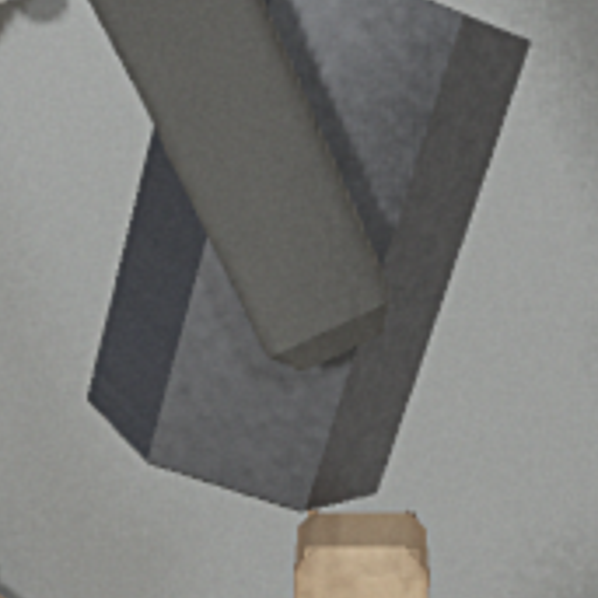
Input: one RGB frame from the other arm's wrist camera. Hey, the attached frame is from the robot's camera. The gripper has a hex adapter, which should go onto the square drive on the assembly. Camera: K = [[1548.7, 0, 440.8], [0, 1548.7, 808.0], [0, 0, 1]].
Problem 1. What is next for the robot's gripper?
Swing the hex adapter's back end 18 degrees left and 4 degrees towards the camera, pivoting on its leading end. Turn it 30 degrees clockwise, as seen from its back end. Shift the hex adapter 9.2 mm right and 6.5 mm towards the camera. Then guide it straight on.
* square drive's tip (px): (362, 529)
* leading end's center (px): (233, 451)
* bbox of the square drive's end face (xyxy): [305, 507, 418, 552]
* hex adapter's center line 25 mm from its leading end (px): (337, 98)
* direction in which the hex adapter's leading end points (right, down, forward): [-0.33, 0.84, 0.44]
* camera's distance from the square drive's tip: 11.3 cm
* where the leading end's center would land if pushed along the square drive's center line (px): (235, 495)
